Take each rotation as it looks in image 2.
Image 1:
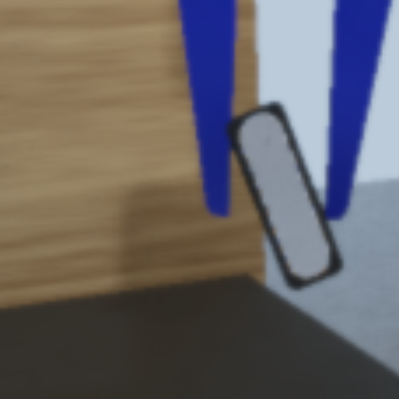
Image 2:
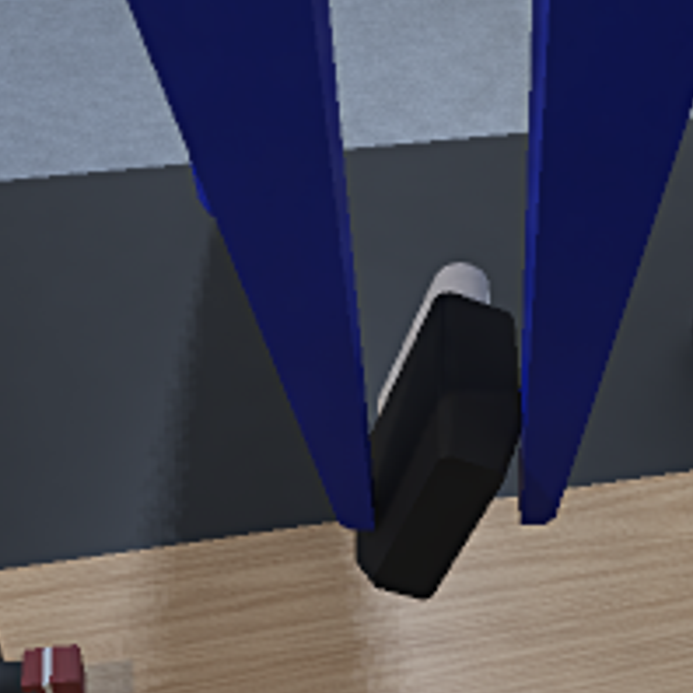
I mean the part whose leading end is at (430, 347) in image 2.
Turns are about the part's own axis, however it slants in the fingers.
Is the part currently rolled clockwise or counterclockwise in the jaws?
clockwise
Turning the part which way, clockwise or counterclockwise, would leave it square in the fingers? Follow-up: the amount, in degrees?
24 degrees counterclockwise
